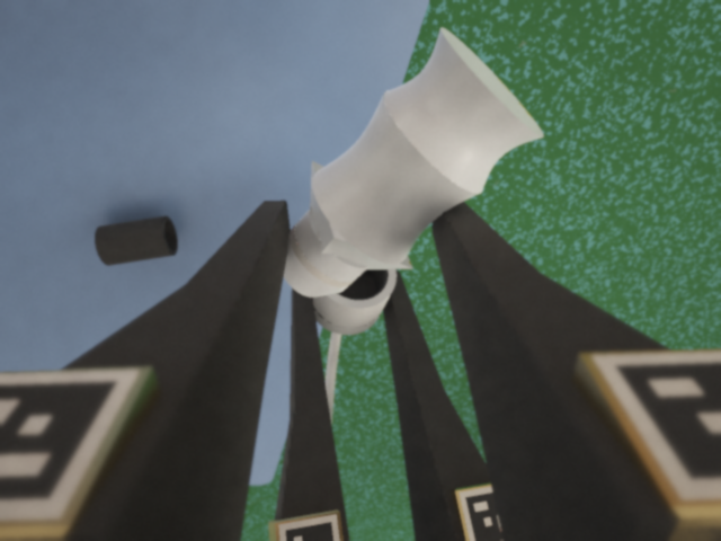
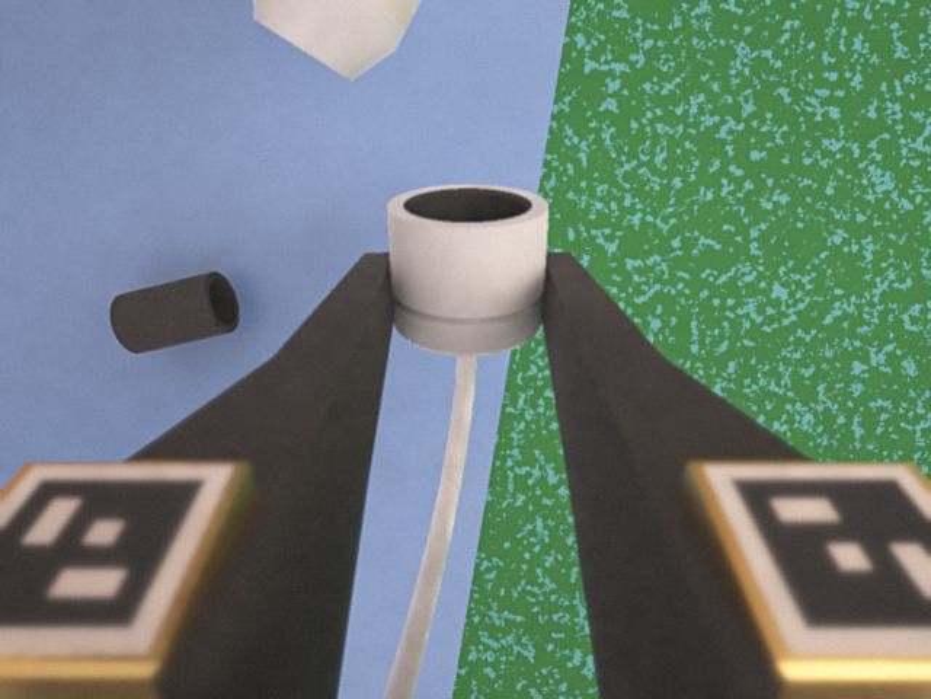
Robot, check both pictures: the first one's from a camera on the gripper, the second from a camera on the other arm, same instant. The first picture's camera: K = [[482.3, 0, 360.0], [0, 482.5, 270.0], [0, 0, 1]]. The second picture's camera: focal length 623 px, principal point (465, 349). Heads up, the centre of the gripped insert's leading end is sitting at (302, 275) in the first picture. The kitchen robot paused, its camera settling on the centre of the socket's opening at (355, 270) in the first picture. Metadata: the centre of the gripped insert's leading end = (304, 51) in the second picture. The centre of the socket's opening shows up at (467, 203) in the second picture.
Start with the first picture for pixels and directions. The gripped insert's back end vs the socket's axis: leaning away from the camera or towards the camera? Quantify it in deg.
22.4 deg away
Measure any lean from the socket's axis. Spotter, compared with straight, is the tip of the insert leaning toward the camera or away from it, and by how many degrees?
Toward the camera, 22.4°
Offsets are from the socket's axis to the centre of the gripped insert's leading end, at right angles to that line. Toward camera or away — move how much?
22 mm away from the camera.
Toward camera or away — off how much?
22 mm toward the camera.
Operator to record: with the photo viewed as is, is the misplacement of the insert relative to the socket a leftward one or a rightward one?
Leftward
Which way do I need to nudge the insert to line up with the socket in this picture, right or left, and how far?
Right, 15 mm
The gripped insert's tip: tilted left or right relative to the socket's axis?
left
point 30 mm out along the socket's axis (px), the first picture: (375, 219)
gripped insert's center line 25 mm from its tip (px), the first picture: (360, 216)
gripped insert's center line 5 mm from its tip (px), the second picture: (321, 16)
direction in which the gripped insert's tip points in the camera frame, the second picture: [-0.52, 0.82, 0.26]
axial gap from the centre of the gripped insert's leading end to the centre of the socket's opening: 25 mm
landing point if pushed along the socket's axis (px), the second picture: (324, 229)
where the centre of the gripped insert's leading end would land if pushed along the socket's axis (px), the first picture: (294, 314)
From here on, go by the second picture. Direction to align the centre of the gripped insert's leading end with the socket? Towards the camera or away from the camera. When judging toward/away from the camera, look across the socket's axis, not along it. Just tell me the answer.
away
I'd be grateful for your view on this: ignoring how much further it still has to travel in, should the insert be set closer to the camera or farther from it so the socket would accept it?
farther
